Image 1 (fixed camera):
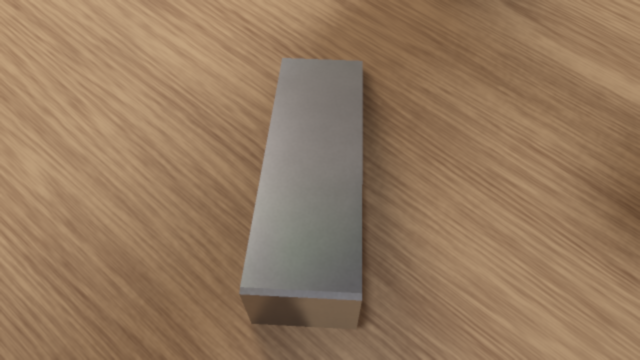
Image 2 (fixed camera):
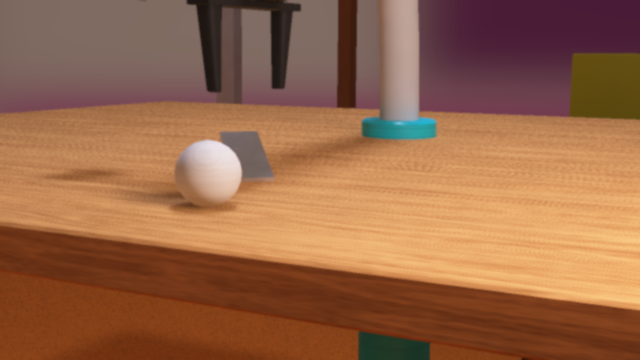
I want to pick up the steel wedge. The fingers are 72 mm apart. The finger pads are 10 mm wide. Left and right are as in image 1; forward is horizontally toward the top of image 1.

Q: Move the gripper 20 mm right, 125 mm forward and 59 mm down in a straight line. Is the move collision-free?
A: No
